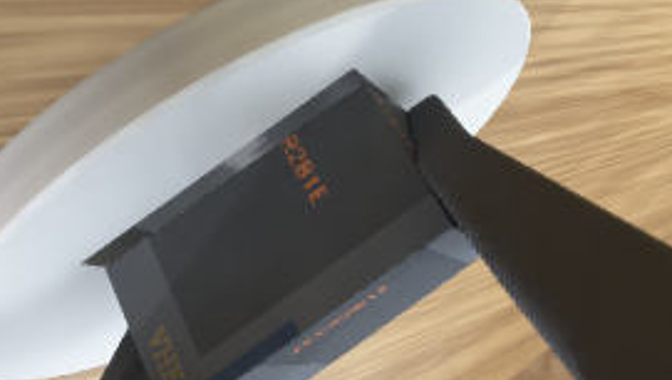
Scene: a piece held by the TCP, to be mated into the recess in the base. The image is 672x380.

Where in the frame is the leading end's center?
(273, 189)
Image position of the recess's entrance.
(261, 183)
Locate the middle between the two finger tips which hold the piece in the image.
(325, 253)
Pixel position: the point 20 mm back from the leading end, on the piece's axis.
(336, 308)
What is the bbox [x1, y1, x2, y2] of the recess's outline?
[79, 67, 412, 278]
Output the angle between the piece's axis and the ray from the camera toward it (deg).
72.2°
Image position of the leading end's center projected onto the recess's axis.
(267, 194)
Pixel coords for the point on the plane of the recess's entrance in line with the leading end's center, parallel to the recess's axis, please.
(268, 178)
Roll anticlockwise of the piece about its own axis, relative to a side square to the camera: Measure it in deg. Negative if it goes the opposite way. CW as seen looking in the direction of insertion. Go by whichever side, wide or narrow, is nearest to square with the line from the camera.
14.7
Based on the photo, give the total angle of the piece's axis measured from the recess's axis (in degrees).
0.1°
